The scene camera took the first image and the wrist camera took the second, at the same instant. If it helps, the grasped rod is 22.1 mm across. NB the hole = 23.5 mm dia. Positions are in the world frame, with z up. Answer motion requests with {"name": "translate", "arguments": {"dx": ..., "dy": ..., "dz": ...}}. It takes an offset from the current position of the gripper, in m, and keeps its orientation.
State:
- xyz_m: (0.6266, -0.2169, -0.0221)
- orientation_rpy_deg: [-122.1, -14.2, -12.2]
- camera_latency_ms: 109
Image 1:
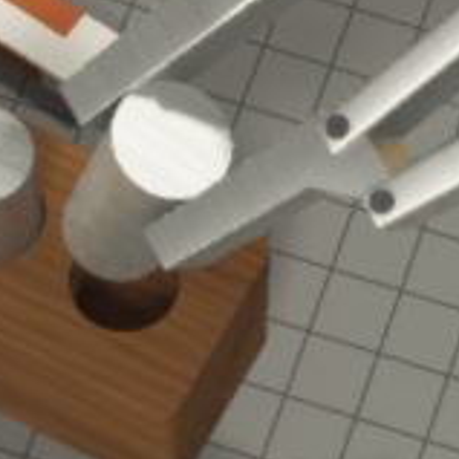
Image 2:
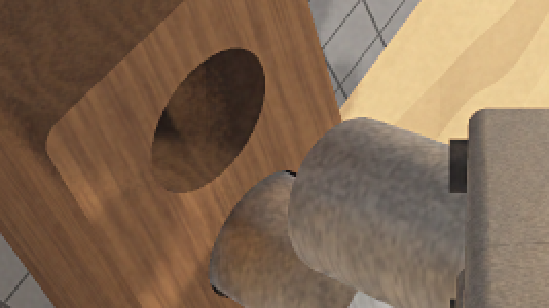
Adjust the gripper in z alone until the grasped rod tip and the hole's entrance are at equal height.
{"name": "translate", "arguments": {"dx": 0.0000, "dy": 0.0000, "dz": -0.0253}}
